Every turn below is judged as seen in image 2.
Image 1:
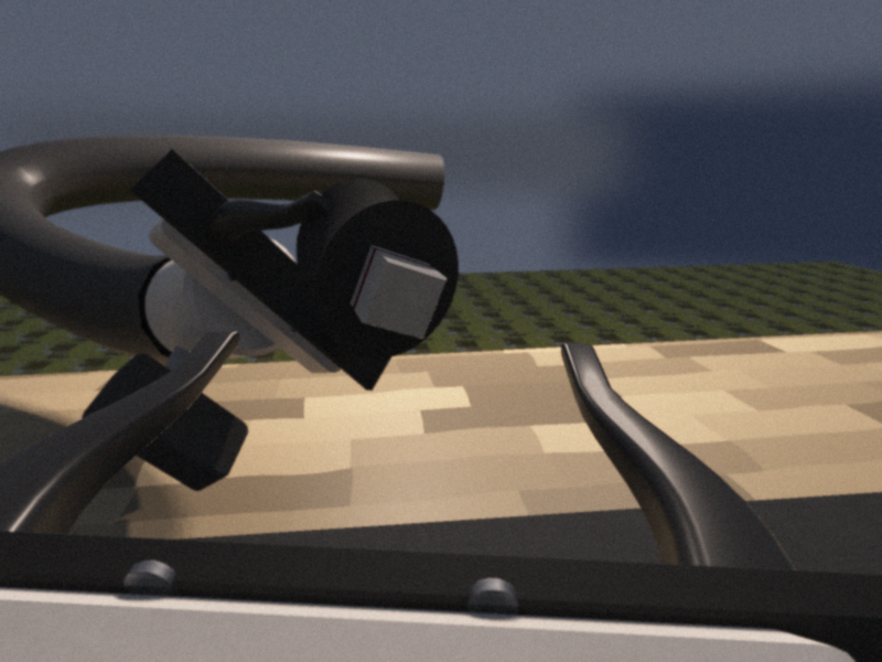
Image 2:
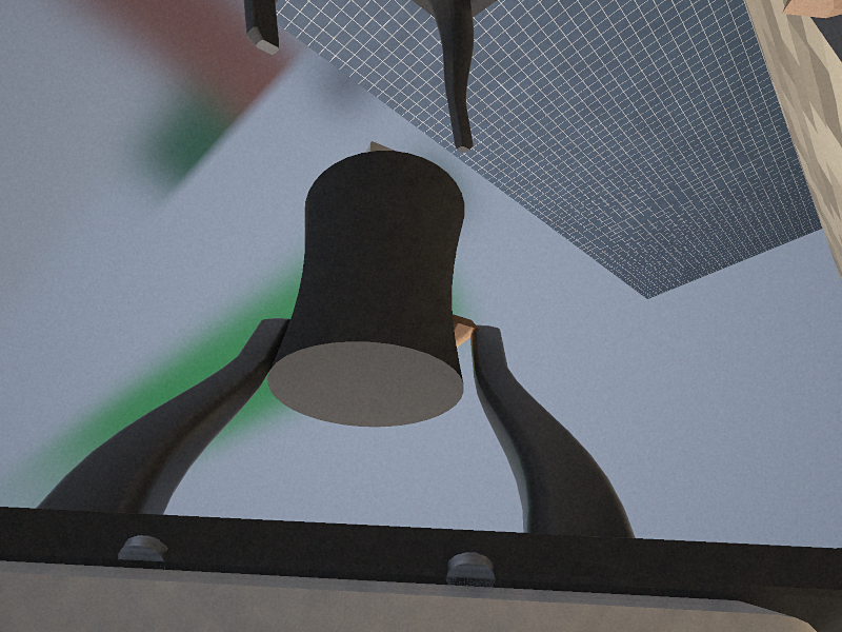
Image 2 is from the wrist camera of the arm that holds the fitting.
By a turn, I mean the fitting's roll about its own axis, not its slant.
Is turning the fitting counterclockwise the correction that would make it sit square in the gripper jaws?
Yes
